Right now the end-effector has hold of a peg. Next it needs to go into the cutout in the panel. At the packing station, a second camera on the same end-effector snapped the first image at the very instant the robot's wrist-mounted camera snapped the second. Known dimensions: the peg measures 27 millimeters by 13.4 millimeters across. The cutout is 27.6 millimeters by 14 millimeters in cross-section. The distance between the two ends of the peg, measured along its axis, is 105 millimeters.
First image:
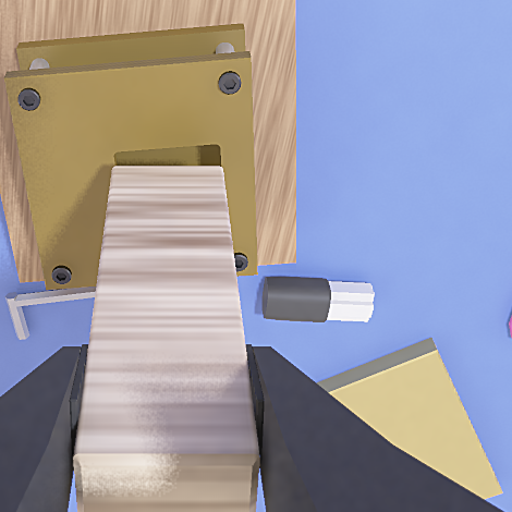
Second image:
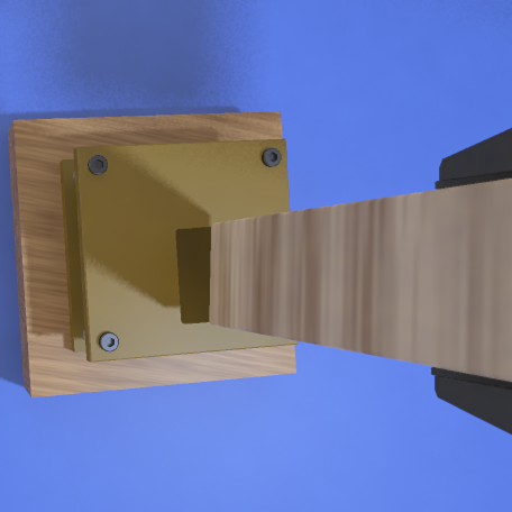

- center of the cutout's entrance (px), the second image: (201, 274)
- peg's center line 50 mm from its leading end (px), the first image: (167, 296)
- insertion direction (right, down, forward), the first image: [0.00, -0.58, 0.82]
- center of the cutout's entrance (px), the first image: (168, 172)
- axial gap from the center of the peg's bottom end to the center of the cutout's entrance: 14.4 mm
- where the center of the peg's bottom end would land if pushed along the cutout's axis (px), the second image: (209, 273)
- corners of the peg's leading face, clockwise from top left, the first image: (116, 168), (218, 168), (217, 210), (118, 209)

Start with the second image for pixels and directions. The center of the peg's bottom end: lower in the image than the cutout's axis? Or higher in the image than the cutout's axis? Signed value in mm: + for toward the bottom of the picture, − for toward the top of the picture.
-0.4
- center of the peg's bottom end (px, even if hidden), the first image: (167, 189)
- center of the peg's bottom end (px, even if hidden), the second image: (231, 274)

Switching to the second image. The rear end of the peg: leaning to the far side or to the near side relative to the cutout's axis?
far side

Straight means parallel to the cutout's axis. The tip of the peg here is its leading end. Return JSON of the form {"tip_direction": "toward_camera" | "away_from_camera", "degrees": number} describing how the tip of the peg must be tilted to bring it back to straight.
{"tip_direction": "away_from_camera", "degrees": 2.4}

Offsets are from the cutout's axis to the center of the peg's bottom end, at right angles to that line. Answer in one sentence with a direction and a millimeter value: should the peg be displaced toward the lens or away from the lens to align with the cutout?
It should be displaced 2.5 mm toward the lens.

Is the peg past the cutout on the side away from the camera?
Yes
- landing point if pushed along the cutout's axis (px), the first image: (167, 163)

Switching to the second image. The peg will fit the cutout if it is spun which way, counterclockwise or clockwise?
counterclockwise

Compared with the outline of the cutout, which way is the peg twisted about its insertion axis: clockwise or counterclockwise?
It's twisted clockwise.
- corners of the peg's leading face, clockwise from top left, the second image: (213, 227), (251, 228), (250, 321), (211, 320)
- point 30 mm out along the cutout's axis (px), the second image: (249, 276)
